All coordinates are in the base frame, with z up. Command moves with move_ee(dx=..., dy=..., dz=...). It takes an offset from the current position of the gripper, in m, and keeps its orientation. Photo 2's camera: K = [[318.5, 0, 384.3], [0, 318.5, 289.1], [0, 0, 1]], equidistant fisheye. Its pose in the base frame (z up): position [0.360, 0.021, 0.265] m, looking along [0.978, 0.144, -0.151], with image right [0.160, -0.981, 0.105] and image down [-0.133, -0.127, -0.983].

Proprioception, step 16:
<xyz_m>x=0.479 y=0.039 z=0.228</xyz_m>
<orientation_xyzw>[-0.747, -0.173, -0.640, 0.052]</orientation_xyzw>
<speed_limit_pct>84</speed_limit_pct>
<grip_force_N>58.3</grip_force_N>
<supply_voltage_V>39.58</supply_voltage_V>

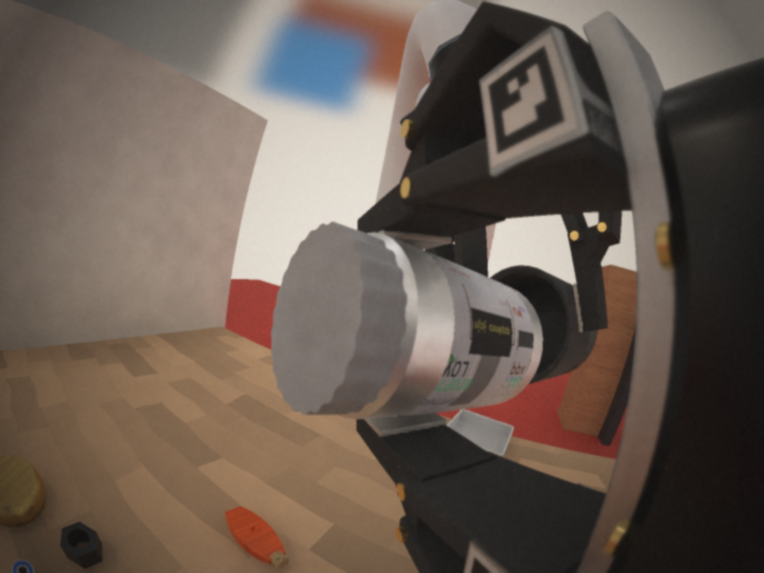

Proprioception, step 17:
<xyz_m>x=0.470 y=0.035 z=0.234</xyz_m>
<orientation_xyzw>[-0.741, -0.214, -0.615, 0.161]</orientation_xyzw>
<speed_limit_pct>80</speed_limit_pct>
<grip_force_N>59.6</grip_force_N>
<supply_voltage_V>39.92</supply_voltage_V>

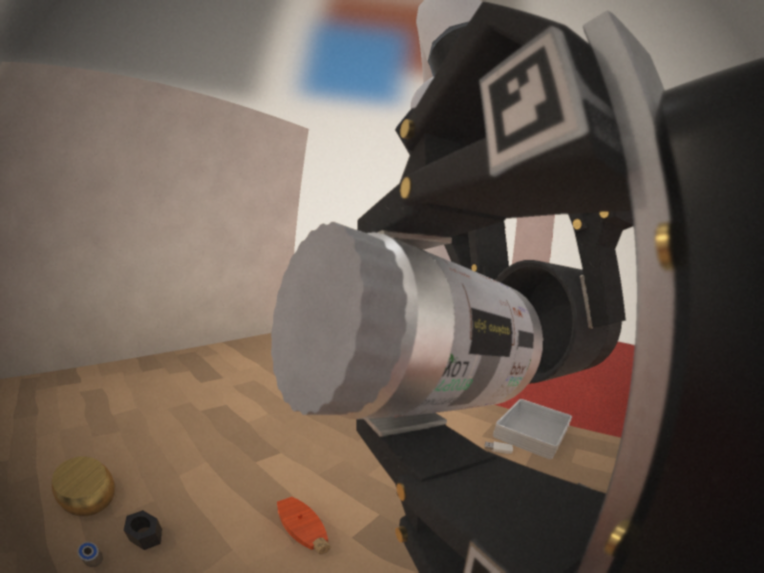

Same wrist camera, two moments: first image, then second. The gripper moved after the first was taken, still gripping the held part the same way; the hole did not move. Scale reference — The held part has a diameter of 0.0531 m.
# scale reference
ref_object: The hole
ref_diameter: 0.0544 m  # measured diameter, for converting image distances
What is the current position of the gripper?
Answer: x=0.470 y=0.035 z=0.234
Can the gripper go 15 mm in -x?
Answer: move_ee(dx=-0.015, dy=0.000, dz=0.000)
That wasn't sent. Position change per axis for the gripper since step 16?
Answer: x=-0.009 y=-0.004 z=0.006
